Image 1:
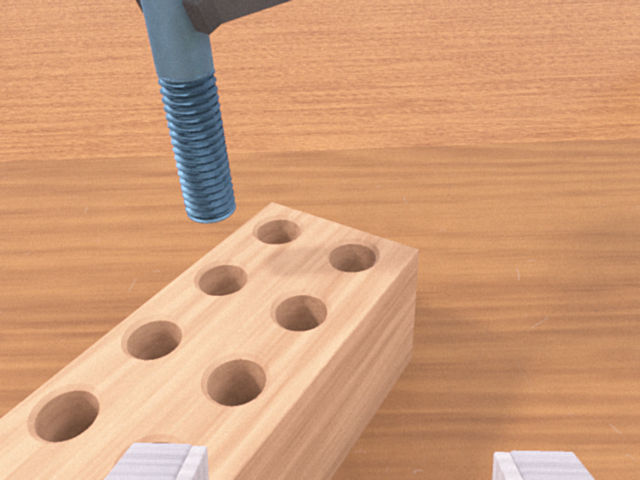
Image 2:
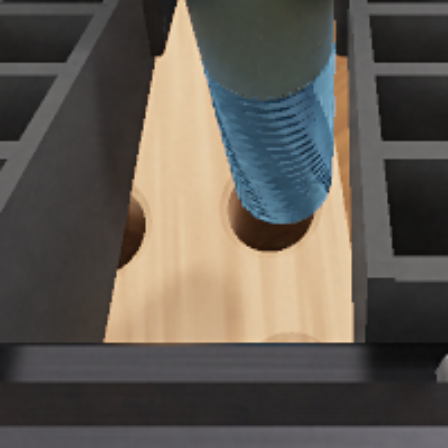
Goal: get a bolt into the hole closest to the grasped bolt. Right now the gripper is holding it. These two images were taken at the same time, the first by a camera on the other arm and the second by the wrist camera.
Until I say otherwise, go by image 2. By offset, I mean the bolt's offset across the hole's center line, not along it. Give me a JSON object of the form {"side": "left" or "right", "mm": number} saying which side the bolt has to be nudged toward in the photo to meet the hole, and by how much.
{"side": "left", "mm": 3.7}
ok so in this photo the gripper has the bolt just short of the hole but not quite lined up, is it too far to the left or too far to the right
too far to the right
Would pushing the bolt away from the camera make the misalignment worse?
No
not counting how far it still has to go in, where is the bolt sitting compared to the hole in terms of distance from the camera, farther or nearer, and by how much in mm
nearer, 4.6 mm
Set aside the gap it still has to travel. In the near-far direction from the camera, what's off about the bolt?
It's too near the camera.
